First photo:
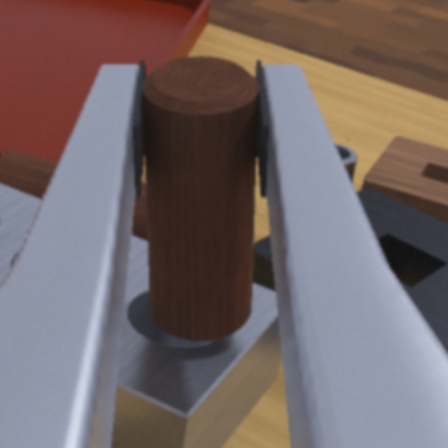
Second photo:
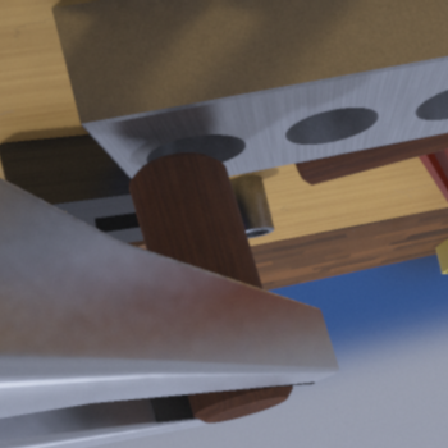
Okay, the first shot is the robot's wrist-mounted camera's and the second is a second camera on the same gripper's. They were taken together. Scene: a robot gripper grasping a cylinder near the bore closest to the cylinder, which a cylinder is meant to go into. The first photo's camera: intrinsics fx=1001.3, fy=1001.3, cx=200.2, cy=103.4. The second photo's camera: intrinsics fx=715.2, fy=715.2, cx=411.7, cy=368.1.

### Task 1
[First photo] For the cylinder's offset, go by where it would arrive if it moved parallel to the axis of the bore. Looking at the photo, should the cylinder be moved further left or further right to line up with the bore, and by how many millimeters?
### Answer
Further left, 4.1 mm

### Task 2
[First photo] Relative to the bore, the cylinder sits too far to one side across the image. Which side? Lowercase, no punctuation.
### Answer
right

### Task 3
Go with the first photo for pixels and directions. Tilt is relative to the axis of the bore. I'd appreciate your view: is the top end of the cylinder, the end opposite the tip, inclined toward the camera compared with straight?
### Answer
Yes

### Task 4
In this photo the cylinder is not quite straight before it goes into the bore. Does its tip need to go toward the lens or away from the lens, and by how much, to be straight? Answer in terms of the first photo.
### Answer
Toward the lens, 7°

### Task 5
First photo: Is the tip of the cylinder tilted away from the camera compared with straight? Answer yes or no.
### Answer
yes

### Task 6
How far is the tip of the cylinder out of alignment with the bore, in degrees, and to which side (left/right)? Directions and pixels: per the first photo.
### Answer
7 degrees, right

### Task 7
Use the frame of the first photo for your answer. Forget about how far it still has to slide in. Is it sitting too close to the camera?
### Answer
Yes

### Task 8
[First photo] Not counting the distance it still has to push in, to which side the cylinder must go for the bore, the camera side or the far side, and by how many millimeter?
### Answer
To the far side, 2.4 mm.
